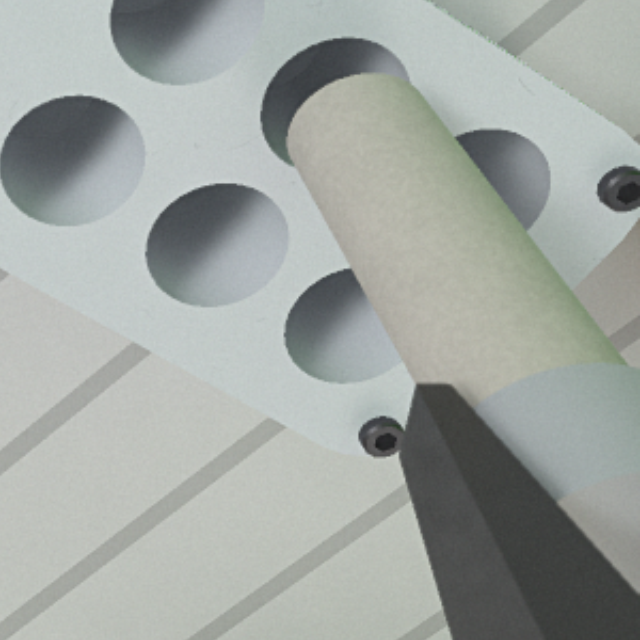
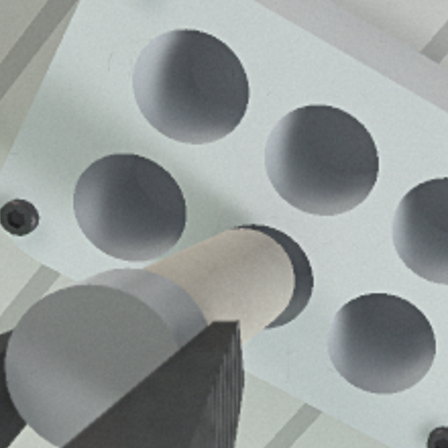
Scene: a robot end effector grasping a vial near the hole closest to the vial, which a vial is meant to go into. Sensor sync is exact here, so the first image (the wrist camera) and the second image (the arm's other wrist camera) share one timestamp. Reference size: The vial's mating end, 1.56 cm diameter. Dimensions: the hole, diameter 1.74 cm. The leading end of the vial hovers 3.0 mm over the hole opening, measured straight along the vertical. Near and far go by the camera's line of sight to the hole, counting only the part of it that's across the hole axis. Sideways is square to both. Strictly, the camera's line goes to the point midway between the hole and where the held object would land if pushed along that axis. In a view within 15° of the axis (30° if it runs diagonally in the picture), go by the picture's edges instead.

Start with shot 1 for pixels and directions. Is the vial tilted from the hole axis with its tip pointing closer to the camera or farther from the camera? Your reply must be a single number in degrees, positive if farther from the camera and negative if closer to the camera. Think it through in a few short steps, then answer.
If it were straight, the vial would be seen about 34° from end-on
It's seen about 41° from end-on
Its tail end leans 41 - 34 = 7° farther from the camera, so its tip points closer to the camera
=> -7
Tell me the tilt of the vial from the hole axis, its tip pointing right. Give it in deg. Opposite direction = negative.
+8
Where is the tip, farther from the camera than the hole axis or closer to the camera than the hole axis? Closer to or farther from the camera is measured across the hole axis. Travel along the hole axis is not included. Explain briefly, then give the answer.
Shot 1: tip at (354, 126), hole at (335, 107)
Shot 2: tip at (245, 277), hole at (257, 277)
Let g be the gap along the axis, d the offset away from shot 1's camera, and s the offset to the right in shot 1
s ≈ 0.0 mm
In shot 1 it looks 2.9 mm out along the axis: 0.54 g + 0.84 d = 2.9
In shot 2 it looks -1.5 mm across the axis (right is positive): -1.0 d - 0.03 s = -1.5
Solving: g = 3.0 mm, d = 1.5 mm
=> farther
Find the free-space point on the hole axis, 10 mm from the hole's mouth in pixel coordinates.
(372, 144)
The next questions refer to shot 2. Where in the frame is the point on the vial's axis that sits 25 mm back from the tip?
(192, 310)
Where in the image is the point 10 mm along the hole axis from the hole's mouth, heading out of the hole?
(239, 300)
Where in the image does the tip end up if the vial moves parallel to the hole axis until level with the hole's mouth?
(250, 271)
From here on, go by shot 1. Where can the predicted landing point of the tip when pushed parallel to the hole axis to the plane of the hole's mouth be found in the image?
(343, 115)
